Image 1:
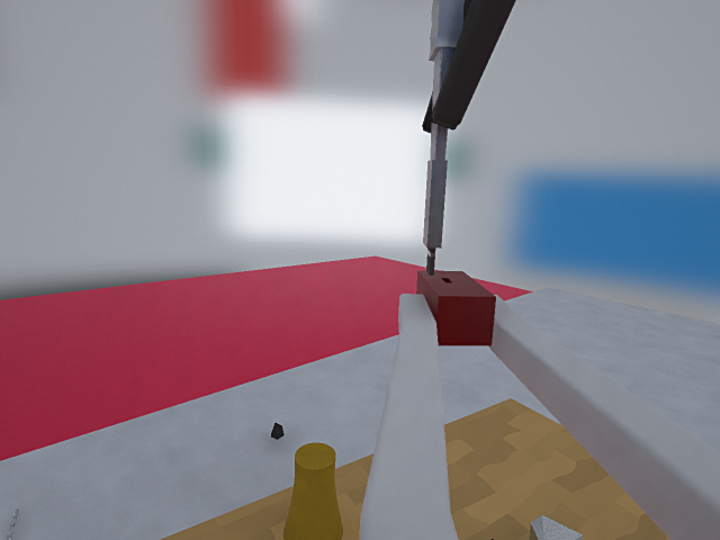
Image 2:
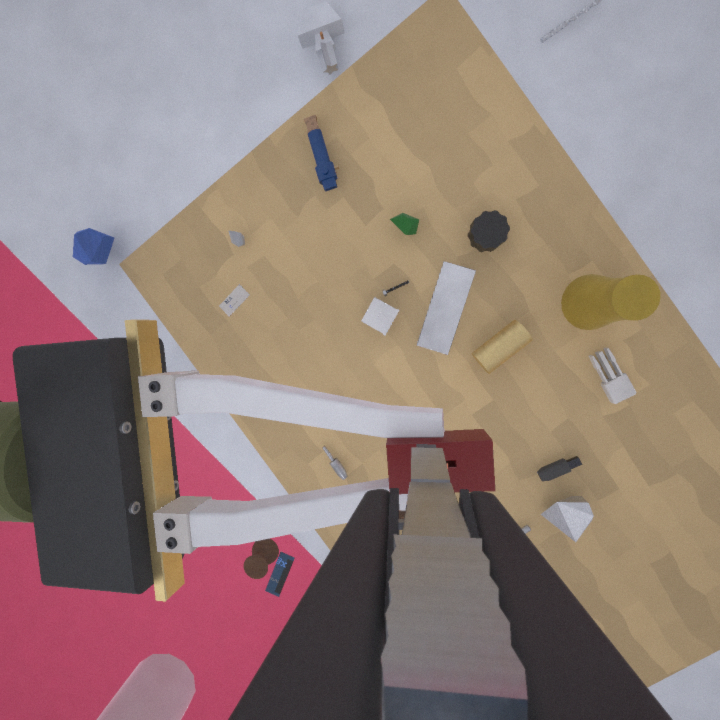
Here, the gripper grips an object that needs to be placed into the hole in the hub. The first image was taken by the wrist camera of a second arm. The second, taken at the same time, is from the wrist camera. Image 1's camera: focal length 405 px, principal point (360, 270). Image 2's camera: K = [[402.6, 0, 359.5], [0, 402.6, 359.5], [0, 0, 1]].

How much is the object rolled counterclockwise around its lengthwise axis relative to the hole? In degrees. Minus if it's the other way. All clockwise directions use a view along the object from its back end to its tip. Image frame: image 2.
-3

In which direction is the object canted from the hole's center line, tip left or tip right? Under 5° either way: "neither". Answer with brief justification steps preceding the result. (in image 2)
Tip at (426, 446)
50 mm back along its center line: (433, 513)
If it were straight, that would be at (439, 513)
The difference has a component of 6.0 px left
At about 4.76 px/mm, that's 6.0 / 4.76 = 1.3 mm
Its back end leans asin(1.3 / 50) = 1° that way, so its tip points right
Answer: neither

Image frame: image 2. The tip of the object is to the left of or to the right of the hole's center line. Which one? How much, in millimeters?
5.0 mm left

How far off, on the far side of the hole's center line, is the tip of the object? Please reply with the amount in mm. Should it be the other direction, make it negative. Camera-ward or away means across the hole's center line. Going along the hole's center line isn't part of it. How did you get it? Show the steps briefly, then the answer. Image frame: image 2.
Image 2: tip at (426, 446), hole at (446, 464)
Image 1: tip at (430, 273), hole at (447, 280)
Let g be the gap along the axis, d the offset away from image 2's camera, and s the offset to the right in image 2
s ≈ -5.0 mm
In image 2 it looks -7.2 mm out along the axis: 0.33 g + 0.94 d + 0.05 s = -7.2
In image 1 it looks 2.0 mm out along the axis: 0.97 g + 0.1 d + 0.21 s = 2.0
Solving: g = 4.1 mm, d = -8.8 mm
Answer: -8.8
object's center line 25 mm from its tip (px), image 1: (435, 197)
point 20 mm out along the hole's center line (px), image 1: (451, 223)
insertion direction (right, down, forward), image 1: [-0.02, 0.98, 0.21]
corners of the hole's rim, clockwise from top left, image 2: (435, 461), (456, 460), (456, 467), (436, 467)
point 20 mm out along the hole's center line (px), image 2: (453, 486)
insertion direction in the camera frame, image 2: [0.11, -0.07, 0.99]
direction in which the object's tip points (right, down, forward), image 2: [0.13, -0.07, 0.99]
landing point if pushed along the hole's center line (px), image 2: (425, 443)
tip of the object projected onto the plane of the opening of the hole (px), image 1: (429, 284)

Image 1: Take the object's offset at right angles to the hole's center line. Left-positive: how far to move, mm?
-5.9 mm
